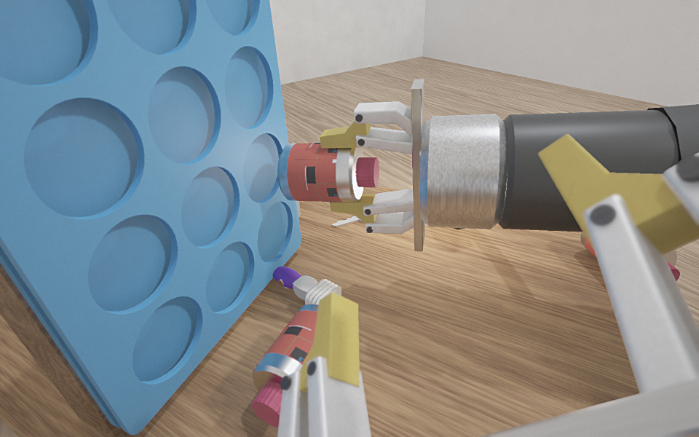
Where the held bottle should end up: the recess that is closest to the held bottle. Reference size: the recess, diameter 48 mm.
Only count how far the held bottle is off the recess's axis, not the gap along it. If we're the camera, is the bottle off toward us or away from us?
away from us
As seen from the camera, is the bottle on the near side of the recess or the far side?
far
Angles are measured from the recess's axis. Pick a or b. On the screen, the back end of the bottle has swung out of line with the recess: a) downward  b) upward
b
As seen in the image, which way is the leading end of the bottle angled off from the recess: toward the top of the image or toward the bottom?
bottom
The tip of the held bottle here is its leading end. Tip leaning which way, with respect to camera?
Toward the camera.
